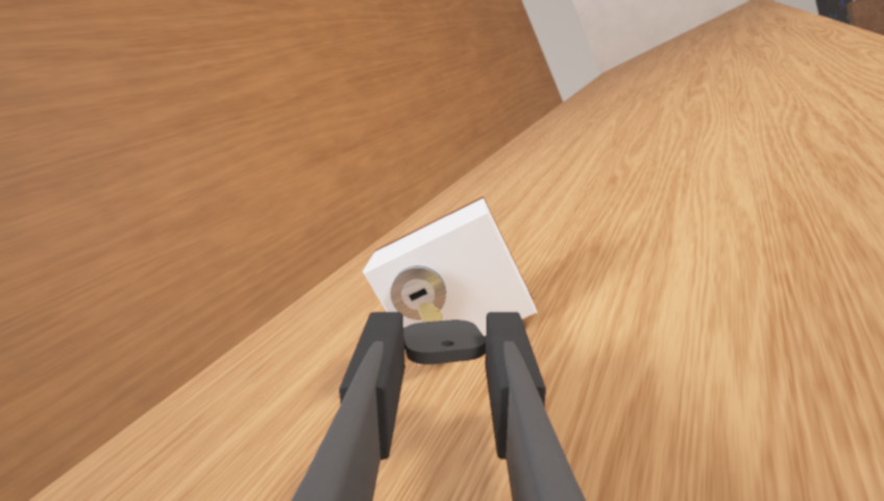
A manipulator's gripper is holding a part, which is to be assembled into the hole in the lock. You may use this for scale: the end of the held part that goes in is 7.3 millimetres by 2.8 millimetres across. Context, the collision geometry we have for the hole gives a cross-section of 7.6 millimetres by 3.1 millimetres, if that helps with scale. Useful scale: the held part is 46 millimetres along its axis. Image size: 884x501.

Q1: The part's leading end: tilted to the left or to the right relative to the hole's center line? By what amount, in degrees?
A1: left, 11 degrees

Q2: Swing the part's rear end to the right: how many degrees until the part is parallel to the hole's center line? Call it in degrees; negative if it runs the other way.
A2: -11

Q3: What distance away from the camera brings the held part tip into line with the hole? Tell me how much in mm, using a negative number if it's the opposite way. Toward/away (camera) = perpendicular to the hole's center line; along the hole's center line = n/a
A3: -1.6

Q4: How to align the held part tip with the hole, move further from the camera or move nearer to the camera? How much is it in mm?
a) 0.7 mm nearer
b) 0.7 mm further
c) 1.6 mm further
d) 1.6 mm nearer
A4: d

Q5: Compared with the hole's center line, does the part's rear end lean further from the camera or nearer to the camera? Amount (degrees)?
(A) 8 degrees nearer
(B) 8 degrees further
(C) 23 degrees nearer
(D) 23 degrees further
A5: A

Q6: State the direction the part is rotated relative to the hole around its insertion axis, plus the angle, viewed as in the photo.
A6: clockwise, 27°

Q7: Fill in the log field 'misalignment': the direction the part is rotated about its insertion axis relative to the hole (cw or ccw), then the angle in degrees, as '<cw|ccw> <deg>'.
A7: cw 27
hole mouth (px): (418, 294)
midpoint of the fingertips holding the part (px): (444, 341)
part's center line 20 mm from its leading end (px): (435, 324)
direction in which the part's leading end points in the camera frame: [-0.20, -0.19, 0.96]
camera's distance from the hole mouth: 17.0 cm
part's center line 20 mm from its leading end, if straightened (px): (423, 329)
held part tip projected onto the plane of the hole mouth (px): (427, 300)
